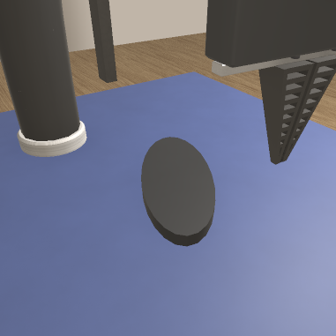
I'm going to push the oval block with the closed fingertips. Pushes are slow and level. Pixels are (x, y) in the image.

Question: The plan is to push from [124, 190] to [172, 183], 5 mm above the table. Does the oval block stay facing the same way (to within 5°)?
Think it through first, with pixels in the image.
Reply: In the image, it goes mostly right.
The center of mass is at [176, 180].
The push's line passes through the center of mass.
Pushing right, through the center of mass, slides it with almost no turn.
Answer: Yes
